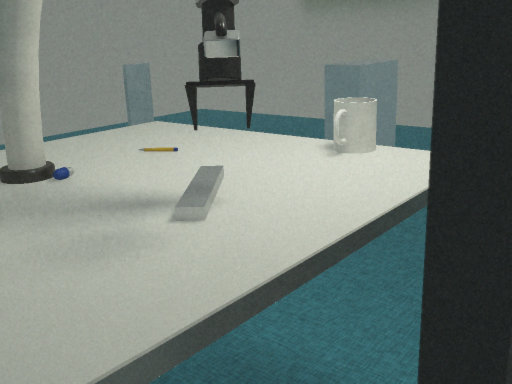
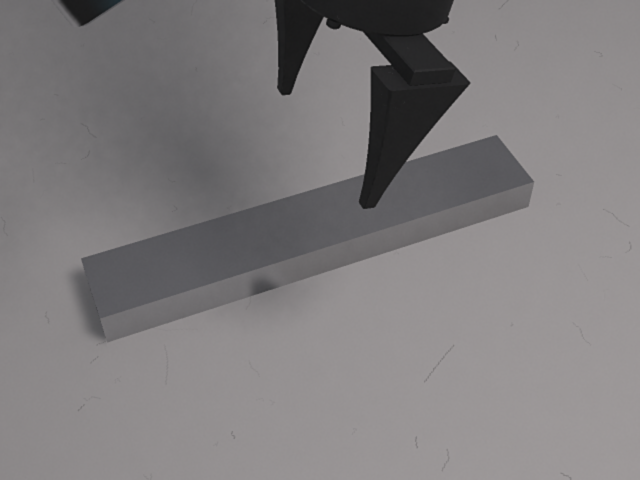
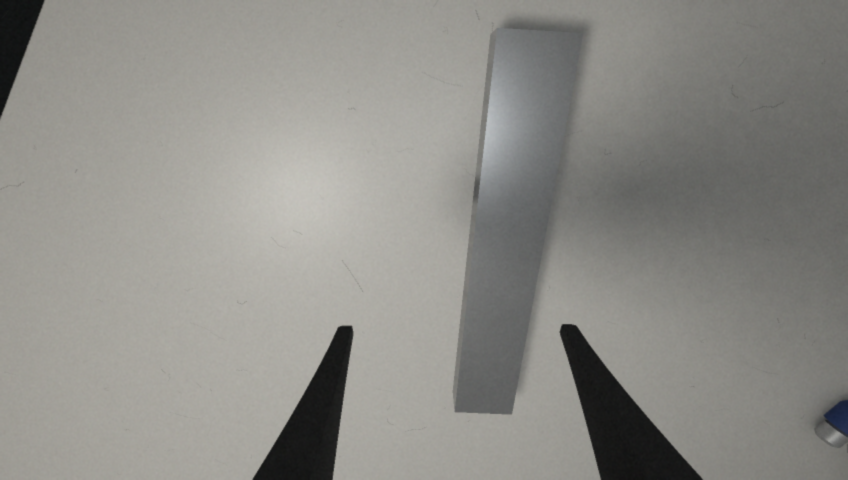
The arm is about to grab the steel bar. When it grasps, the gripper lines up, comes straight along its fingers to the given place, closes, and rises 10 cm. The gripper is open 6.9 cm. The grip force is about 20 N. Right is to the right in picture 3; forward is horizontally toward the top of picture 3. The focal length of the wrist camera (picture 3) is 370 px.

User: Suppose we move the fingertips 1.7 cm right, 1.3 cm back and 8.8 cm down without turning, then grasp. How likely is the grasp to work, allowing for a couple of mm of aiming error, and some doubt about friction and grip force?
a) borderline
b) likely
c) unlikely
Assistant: a

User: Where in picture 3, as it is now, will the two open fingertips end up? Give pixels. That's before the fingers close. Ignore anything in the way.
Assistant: (412, 255) and (533, 255)

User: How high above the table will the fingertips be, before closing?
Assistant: 1.1 cm

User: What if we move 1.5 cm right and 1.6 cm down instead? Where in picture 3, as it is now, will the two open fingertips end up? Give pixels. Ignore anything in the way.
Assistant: (400, 303) and (586, 302)
